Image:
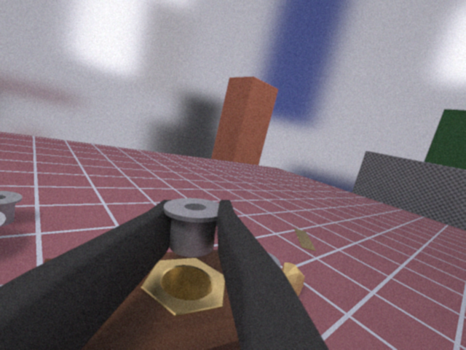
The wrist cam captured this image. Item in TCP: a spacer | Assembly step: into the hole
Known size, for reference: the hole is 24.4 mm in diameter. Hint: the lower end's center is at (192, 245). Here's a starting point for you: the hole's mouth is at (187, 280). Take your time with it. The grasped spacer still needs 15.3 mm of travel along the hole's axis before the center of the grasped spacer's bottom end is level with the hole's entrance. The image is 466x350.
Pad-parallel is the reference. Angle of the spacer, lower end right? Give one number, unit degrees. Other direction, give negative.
-7

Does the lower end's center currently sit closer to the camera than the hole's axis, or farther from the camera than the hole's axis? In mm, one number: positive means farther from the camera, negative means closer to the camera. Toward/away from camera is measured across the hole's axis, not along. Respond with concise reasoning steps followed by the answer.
Lower end at (192, 245), hole at (187, 280)
Gap along the axis ≈ 15.3 mm
Pushed straight in, it lands at (186, 272)
Its miss has a component of 7.9 px farther from the camera
Scale that way ≈ 1.28 px/mm
Offset = 7.9 / 1.28 = 6.2 mm
Answer: 6.2

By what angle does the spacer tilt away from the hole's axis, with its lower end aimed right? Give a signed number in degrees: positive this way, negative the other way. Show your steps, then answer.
Lower end at (192, 245)
20 mm back along its center line: (195, 207)
If it were straight, that would be at (200, 208)
The difference has a component of 4.8 px left
At about 2.07 px/mm, that's 4.8 / 2.07 = 2.3 mm
Its back end leans asin(2.3 / 20) = 7° that way, so its lower end points right
Answer: 7
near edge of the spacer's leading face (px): (189, 256)
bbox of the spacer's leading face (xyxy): [169, 235, 213, 257]
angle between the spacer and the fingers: 91 degrees
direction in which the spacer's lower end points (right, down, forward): [-0.12, 0.98, 0.16]
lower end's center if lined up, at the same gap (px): (193, 252)
